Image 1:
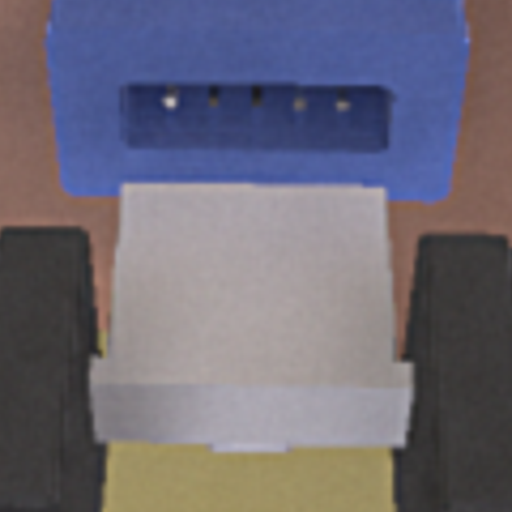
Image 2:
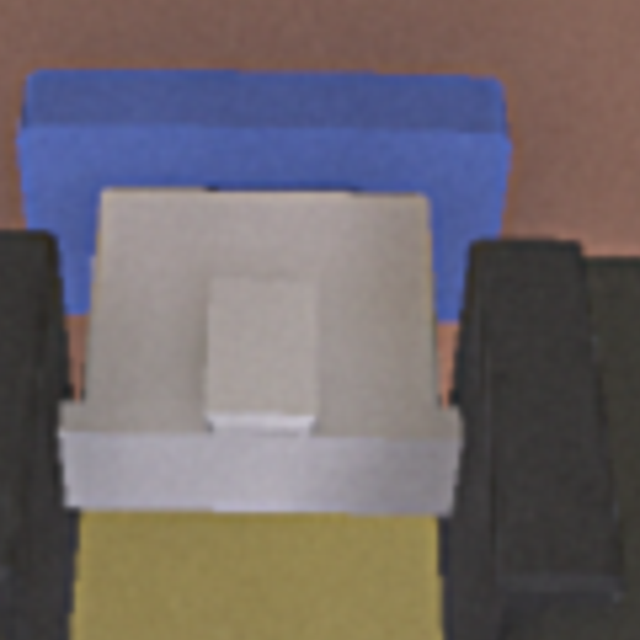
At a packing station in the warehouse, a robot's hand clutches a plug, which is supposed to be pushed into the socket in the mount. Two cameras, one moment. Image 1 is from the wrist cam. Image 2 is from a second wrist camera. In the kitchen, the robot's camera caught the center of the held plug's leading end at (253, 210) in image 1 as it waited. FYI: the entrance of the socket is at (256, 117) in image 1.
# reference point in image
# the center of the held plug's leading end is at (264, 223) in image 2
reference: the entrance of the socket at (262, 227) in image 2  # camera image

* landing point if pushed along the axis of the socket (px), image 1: (254, 165)
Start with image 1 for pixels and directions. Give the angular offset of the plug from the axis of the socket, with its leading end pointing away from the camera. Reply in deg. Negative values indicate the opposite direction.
0
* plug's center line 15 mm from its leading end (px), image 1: (251, 379)
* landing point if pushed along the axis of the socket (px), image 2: (265, 170)
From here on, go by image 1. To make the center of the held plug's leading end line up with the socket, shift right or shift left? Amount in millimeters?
0 mm
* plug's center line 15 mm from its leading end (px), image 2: (260, 430)
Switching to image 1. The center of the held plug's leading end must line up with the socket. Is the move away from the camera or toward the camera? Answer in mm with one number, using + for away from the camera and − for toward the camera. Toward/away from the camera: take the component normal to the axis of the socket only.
-5
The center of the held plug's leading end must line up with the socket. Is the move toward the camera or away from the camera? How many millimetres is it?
toward, 5 mm
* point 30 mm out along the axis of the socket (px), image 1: (250, 475)
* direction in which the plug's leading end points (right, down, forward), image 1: [0.03, -0.80, 0.59]
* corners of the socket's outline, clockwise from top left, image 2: (102, 186), (424, 192), (417, 267), (107, 262)
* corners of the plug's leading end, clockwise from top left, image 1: (121, 180), (386, 184), (380, 240), (125, 236)
